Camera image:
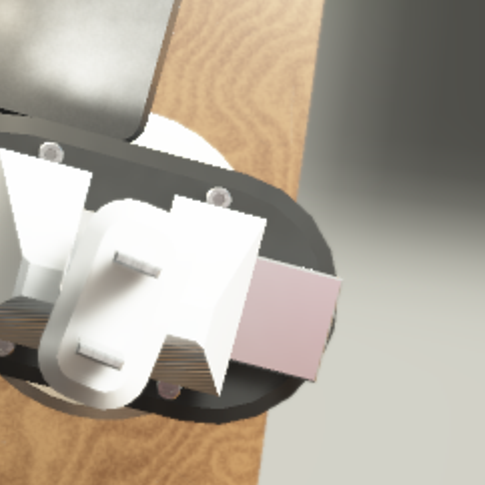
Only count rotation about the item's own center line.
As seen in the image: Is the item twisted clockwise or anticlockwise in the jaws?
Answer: Clockwise
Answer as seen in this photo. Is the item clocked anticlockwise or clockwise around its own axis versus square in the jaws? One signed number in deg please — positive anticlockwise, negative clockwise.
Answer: -7
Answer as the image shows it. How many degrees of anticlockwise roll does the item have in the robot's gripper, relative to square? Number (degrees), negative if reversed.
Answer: -7
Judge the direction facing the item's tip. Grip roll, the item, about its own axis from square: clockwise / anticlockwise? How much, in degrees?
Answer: 7° clockwise
